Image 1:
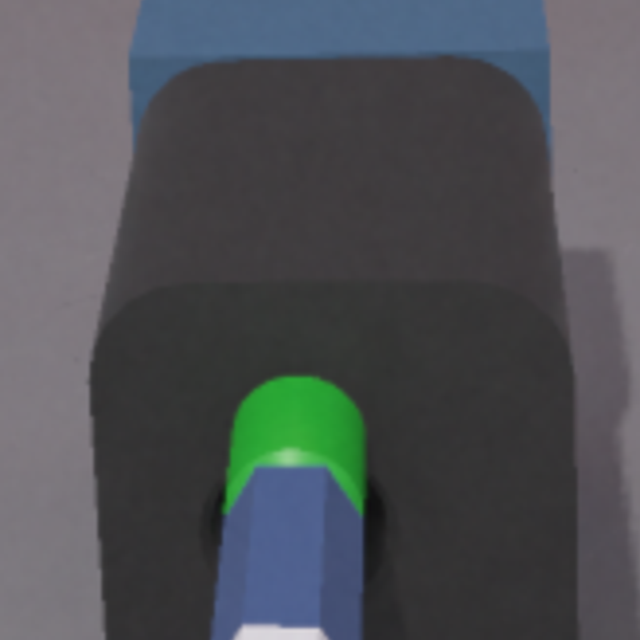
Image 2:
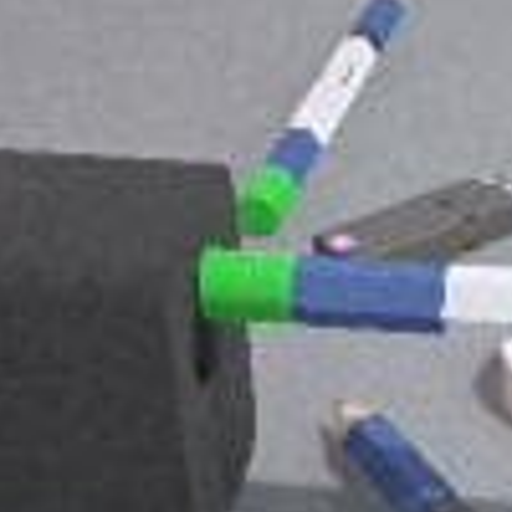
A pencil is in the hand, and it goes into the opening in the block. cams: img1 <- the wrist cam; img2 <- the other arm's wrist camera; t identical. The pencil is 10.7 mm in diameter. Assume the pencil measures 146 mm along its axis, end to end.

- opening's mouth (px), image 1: (299, 535)
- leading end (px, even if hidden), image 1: (299, 430)
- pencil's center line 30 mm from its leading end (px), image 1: (286, 624)
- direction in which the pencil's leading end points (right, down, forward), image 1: [0.12, -0.30, 0.95]
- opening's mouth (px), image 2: (207, 339)
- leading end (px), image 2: (202, 283)
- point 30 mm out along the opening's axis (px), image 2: (395, 352)
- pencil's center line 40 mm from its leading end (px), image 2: (460, 301)
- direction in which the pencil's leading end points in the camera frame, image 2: [-0.99, -0.08, 0.09]
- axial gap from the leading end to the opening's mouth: 0.1 mm
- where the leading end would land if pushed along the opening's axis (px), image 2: (201, 283)
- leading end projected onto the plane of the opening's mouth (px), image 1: (299, 429)

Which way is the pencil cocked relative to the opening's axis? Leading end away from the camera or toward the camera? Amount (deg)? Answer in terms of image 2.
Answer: 0 degrees

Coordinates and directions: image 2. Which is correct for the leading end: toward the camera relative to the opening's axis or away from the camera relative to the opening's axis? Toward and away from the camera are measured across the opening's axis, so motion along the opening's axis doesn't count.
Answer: toward

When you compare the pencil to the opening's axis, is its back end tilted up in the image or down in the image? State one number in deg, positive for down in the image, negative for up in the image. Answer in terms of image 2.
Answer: 0

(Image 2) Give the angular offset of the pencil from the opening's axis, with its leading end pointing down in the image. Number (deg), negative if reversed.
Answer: 0
